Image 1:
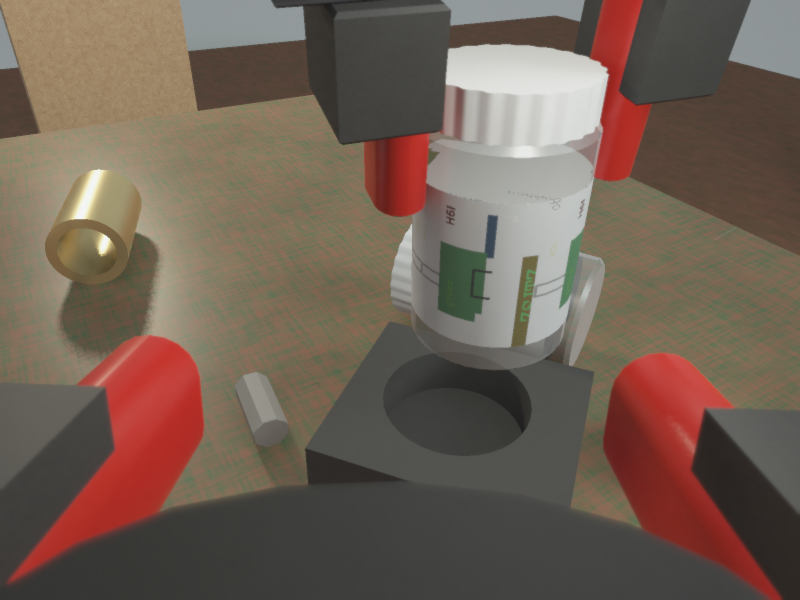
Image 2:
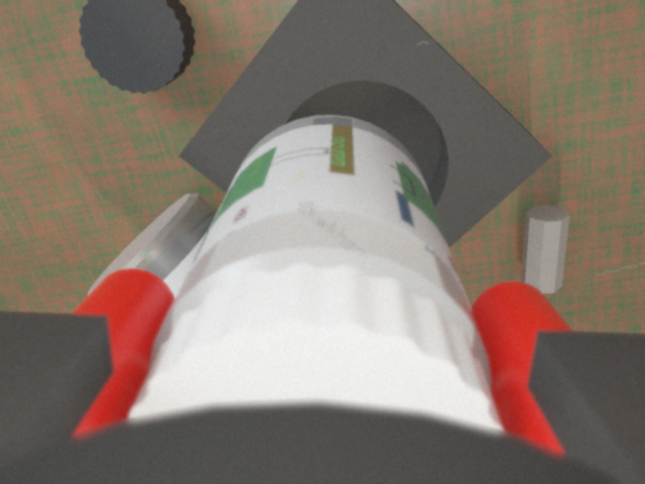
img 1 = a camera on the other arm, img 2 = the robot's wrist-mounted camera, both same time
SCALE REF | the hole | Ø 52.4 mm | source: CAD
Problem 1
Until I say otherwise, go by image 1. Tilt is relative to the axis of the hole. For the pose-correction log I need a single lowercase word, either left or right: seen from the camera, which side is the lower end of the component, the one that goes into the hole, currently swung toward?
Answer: right
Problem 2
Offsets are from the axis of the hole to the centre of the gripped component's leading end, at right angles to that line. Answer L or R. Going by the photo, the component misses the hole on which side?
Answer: R
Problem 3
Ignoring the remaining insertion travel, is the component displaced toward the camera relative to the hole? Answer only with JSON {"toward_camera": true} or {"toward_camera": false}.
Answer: {"toward_camera": false}
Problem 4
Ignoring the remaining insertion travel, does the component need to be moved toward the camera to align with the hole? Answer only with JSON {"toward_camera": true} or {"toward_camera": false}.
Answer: {"toward_camera": true}
